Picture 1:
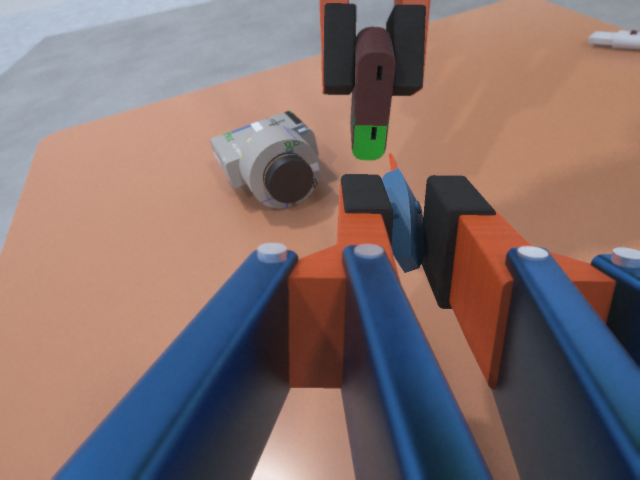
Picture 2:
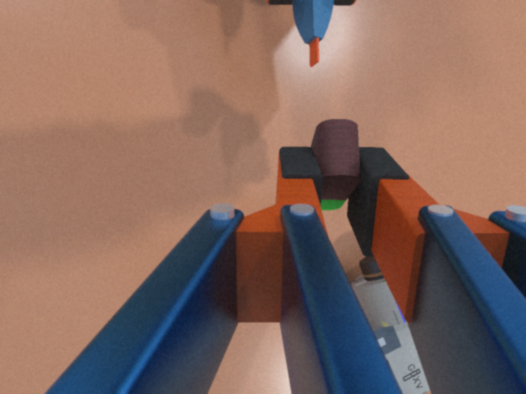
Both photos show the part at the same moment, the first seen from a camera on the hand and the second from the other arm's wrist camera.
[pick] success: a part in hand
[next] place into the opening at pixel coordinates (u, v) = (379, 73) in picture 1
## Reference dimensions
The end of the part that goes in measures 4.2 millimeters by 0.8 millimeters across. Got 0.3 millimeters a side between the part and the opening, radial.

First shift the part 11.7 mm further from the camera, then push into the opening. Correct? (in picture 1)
Not yet. That move goes the wrong way. Twist the part 29° clockwise, as seen from its tail end. Move the part 11.7 mm nearer to the camera. Then push it straight in.
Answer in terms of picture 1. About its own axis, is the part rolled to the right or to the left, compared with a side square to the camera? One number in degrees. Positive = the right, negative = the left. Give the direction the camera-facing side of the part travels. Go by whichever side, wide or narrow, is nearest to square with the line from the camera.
-17
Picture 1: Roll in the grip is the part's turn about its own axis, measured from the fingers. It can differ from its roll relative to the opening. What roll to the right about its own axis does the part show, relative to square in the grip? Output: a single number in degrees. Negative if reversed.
-29
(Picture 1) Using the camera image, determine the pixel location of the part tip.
[392, 158]
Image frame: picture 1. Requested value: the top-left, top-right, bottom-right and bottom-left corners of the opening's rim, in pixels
[377, 66], [382, 66], [381, 80], [376, 80]
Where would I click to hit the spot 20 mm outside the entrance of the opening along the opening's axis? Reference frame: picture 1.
[384, 109]
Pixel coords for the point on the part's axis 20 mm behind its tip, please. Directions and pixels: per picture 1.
[399, 205]
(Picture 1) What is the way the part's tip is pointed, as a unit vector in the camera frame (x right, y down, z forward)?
[0.00, -0.71, 0.70]
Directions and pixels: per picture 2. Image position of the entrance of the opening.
[331, 128]
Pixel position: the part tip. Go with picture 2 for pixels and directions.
[314, 64]
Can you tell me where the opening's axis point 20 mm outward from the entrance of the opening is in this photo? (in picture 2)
[329, 65]
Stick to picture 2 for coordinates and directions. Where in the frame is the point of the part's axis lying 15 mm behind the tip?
[313, 23]
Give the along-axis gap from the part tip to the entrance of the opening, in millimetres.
27.2
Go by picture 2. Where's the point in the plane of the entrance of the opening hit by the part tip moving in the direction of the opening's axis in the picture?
[316, 143]
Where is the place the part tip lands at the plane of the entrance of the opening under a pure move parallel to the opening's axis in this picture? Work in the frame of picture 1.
[385, 106]
